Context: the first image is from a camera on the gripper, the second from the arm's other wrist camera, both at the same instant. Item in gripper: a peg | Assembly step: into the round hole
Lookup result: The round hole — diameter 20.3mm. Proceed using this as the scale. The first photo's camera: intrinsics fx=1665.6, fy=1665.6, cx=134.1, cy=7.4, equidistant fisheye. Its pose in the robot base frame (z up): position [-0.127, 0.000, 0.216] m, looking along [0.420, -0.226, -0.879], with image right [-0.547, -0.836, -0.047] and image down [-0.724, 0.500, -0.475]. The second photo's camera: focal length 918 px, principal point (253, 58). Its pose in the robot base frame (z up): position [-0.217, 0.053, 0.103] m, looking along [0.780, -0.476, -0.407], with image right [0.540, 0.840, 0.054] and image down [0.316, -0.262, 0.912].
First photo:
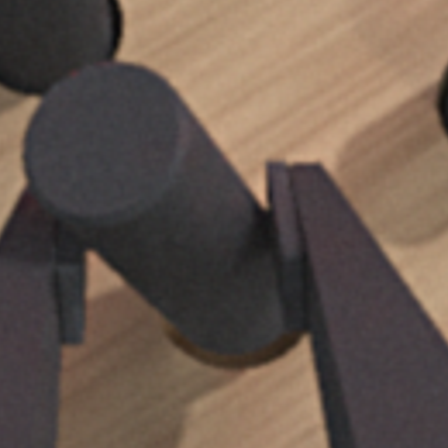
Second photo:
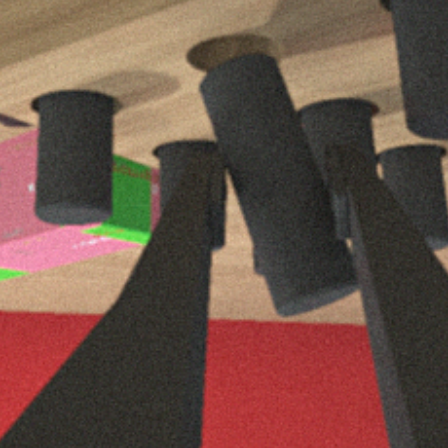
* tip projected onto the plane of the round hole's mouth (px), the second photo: (235, 52)
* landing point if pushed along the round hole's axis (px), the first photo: (237, 300)
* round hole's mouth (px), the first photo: (236, 288)
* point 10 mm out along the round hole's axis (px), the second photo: (238, 102)
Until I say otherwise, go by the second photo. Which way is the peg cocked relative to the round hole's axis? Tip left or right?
left
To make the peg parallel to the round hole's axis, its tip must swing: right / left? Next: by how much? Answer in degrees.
right, 16.0 degrees
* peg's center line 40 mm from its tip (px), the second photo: (307, 264)
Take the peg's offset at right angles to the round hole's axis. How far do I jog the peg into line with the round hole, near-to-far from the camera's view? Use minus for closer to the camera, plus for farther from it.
+1.4 mm
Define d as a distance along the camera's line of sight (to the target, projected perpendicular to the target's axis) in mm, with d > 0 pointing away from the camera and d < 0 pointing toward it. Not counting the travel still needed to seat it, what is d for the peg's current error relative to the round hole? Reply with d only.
-1.4
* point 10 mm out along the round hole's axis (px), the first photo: (237, 260)
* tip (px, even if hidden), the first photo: (237, 288)
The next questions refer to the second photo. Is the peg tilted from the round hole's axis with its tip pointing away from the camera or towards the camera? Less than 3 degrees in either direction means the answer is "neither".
neither
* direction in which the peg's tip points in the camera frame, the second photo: [-0.33, -0.86, 0.39]
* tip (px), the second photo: (236, 72)
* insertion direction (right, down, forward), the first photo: [0.05, 0.47, 0.88]
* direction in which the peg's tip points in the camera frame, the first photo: [0.32, 0.44, 0.84]
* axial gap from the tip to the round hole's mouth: 4.2 mm
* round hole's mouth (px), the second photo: (236, 55)
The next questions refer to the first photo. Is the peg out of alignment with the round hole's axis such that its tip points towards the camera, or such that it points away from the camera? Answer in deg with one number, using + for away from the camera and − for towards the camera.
+1.6
